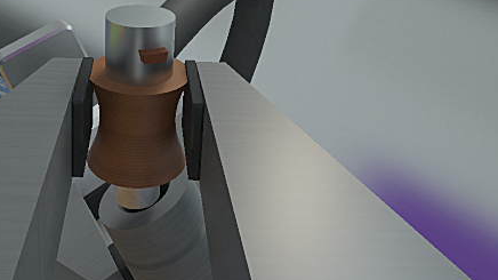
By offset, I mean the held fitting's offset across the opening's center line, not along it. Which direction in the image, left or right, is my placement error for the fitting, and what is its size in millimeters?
Left, 2.0 mm
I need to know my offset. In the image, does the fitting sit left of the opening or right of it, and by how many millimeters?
Left of it, 2.0 mm
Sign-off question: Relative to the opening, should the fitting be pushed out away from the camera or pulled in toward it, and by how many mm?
Out away from the camera, 5.3 mm
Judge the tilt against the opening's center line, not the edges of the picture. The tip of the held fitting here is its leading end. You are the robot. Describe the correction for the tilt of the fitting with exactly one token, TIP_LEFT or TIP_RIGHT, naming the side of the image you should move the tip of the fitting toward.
TIP_RIGHT
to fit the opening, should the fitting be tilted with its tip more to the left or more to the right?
right
